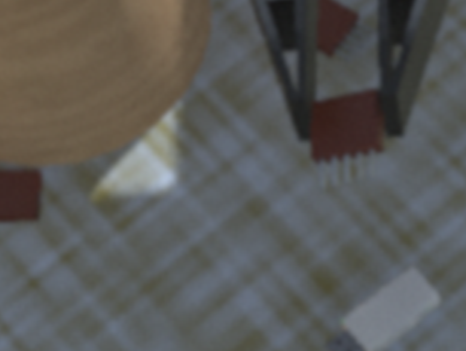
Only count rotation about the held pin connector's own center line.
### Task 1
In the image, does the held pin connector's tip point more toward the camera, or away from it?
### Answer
toward
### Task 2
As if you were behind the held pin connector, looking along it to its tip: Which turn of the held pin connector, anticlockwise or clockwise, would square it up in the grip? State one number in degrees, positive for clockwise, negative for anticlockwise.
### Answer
-17.7
